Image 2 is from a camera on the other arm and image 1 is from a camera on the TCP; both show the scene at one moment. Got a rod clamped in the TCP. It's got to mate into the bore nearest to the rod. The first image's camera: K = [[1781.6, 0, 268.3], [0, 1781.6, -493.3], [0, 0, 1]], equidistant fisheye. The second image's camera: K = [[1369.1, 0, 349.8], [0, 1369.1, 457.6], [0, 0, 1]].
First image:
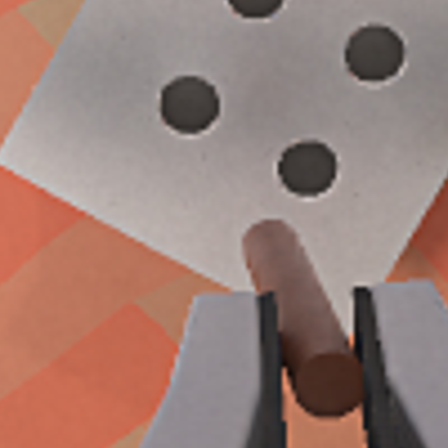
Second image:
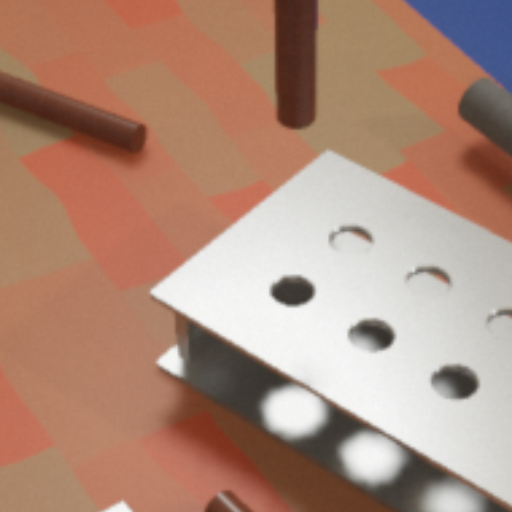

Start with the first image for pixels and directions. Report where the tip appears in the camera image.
(270, 246)
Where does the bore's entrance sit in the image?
(308, 169)
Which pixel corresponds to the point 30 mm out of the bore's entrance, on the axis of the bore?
(319, 232)
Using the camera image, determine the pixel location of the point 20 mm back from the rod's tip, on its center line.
(294, 301)
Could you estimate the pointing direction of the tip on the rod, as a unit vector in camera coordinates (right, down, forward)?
[-0.11, 0.13, 0.99]
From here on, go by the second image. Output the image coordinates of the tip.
(296, 115)
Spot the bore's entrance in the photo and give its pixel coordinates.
(292, 290)
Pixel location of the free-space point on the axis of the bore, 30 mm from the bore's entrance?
(294, 153)
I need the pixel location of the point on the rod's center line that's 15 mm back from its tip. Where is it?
(295, 39)
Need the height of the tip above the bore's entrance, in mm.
33.1
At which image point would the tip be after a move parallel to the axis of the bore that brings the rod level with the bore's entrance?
(293, 269)
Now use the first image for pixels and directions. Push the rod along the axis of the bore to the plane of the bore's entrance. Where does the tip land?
(265, 174)
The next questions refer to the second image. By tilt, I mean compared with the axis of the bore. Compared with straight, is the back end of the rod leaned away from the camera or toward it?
Toward the camera
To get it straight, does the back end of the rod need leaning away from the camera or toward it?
Away from the camera
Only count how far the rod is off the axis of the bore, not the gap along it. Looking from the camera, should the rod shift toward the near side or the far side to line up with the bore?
Near side
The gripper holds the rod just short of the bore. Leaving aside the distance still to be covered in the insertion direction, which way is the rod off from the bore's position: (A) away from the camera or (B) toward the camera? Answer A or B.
A
